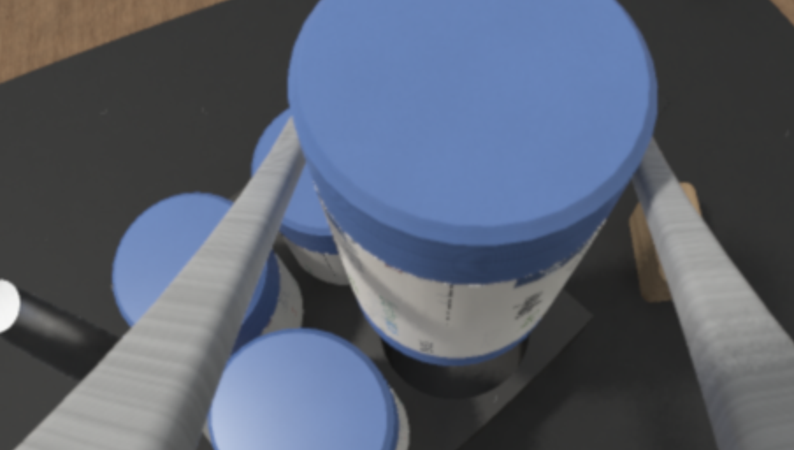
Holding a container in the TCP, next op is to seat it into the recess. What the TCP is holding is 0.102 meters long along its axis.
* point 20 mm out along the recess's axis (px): (454, 314)

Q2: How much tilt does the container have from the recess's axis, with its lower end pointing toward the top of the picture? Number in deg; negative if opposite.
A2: 1.2
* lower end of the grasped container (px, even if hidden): (453, 270)
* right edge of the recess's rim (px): (529, 325)
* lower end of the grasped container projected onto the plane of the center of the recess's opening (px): (454, 327)
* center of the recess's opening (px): (454, 327)
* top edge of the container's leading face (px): (452, 188)

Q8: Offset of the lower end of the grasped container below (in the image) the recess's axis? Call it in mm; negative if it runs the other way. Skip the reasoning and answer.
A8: 0

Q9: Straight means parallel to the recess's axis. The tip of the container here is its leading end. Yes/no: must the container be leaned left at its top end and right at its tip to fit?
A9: yes

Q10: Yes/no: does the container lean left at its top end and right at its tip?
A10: no
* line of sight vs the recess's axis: 13.9°
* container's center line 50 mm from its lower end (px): (461, 201)
